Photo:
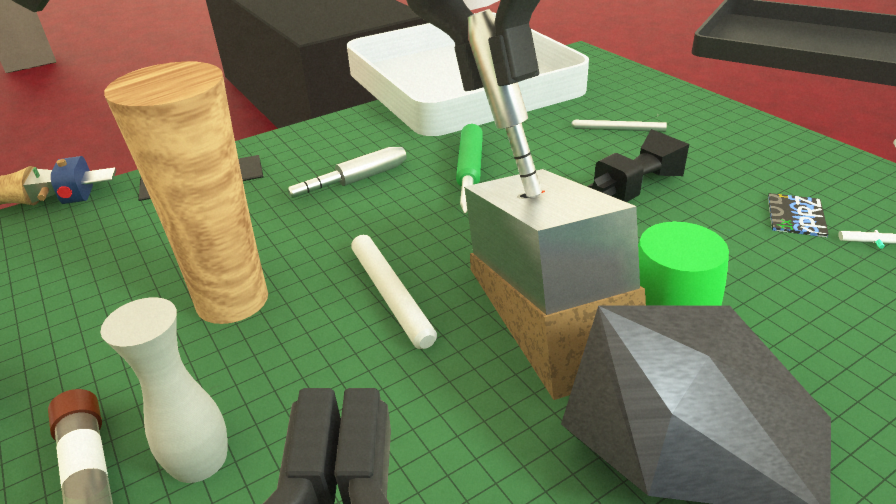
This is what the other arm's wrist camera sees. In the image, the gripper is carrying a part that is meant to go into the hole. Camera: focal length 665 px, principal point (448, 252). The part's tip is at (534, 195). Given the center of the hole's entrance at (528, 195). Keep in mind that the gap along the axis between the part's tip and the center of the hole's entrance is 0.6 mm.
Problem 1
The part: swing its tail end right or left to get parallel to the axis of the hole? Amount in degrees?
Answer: 11° right

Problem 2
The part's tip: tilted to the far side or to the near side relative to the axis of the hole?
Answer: Far side

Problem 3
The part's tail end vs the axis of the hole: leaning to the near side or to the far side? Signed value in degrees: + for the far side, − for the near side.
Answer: -3

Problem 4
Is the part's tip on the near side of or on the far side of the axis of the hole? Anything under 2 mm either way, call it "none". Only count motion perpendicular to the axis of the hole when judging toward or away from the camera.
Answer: Near side

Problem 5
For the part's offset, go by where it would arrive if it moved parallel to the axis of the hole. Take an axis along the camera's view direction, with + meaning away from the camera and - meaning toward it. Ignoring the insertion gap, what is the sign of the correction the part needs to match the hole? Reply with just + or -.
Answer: +

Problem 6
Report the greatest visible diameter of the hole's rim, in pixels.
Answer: 17

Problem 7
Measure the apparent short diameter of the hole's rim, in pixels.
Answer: 5

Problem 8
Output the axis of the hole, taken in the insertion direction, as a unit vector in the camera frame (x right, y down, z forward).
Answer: [0.14, 0.93, 0.34]

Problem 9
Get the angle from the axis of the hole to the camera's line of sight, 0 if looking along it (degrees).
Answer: 74

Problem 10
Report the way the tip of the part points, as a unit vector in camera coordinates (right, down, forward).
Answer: [0.33, 0.88, 0.36]

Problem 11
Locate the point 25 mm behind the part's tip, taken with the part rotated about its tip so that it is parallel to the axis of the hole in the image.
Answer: (528, 131)

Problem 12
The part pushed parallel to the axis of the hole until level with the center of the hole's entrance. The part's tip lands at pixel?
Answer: (534, 196)
